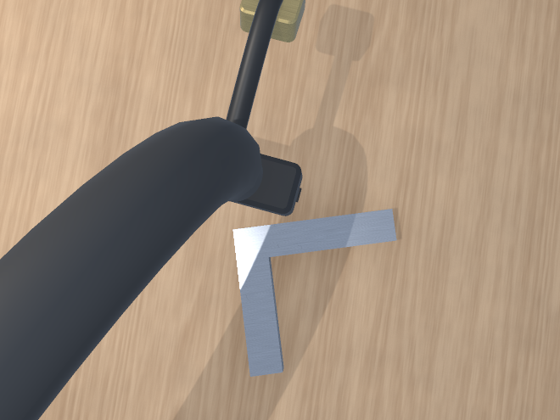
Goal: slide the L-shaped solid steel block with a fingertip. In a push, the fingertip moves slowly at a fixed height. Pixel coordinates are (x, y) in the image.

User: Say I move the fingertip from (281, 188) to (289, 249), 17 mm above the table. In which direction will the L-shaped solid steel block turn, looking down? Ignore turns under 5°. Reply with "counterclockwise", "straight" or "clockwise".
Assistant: straight
